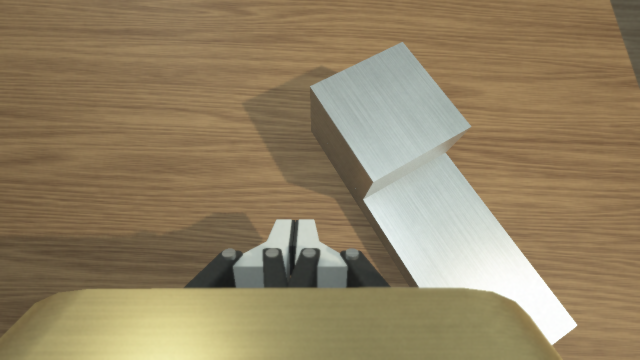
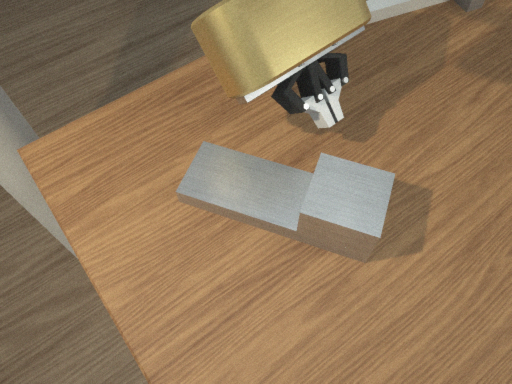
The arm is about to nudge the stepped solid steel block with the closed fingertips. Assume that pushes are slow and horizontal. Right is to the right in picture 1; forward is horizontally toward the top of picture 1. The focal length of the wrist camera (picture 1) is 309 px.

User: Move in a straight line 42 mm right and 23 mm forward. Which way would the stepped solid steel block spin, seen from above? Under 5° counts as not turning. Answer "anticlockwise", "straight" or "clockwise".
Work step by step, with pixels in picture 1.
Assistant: The push goes from (295, 234) to (387, 185).
In picture 1, it goes mostly right.
The center of mass is at (408, 178). Projected to the push's height, it's at (419, 166).
The push's line passes through the center of mass.
Pushing right, through the center of mass, slides it with almost no turn.
Answer: straight

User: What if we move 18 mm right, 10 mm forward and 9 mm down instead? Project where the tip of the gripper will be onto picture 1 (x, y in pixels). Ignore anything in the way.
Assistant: (335, 215)

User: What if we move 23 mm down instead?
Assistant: (298, 242)

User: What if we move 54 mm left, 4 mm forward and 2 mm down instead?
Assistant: (176, 226)

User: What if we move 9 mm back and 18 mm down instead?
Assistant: (297, 258)

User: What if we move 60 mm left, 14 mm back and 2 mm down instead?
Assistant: (153, 268)
